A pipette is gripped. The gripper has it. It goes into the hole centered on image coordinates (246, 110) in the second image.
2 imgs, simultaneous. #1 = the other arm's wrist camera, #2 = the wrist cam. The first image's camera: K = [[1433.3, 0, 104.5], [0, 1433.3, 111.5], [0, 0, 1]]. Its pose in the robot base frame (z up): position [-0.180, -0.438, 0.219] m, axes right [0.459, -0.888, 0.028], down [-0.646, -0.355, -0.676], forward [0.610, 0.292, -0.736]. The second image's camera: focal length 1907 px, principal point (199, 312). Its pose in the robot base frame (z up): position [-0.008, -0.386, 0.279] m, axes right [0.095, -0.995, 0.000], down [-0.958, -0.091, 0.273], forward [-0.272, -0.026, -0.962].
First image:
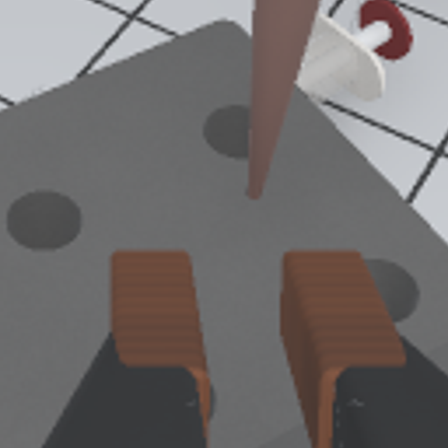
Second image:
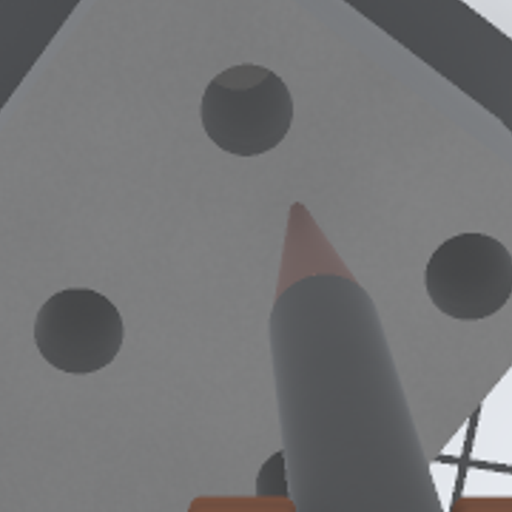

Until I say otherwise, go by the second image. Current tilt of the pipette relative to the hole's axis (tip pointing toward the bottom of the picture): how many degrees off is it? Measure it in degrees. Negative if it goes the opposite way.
0

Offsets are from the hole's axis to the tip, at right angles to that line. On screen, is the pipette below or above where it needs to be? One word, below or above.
below

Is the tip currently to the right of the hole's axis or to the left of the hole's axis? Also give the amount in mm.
5.9 mm right

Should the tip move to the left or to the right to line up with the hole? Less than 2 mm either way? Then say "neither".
Left

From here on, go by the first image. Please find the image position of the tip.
(254, 194)

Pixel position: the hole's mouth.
(239, 131)

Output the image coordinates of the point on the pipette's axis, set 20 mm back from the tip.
(270, 97)

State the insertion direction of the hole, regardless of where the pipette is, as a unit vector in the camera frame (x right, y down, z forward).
[-0.03, 0.68, 0.74]

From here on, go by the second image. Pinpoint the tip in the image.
(297, 210)

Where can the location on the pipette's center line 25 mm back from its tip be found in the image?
(309, 264)

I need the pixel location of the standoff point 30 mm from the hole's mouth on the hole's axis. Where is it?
(254, 162)

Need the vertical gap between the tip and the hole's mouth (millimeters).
1.2

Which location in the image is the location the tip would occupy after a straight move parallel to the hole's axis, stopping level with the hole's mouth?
(297, 208)

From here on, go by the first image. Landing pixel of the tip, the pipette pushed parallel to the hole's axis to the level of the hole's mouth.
(253, 200)
